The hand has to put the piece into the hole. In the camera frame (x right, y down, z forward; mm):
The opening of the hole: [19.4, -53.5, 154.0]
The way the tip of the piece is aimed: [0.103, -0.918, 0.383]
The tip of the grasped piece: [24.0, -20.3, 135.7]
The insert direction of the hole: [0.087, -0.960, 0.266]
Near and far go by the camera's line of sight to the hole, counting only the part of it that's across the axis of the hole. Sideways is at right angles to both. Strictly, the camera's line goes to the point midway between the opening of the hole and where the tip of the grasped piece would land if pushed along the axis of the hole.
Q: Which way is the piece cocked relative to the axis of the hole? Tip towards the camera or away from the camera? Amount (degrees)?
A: 7° away

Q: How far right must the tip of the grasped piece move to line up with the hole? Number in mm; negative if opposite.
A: -8.8

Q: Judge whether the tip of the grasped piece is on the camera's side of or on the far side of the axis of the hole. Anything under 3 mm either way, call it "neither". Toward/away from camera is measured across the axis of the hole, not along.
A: Camera's side

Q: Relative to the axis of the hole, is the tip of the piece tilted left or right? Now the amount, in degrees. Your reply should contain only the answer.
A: 0°
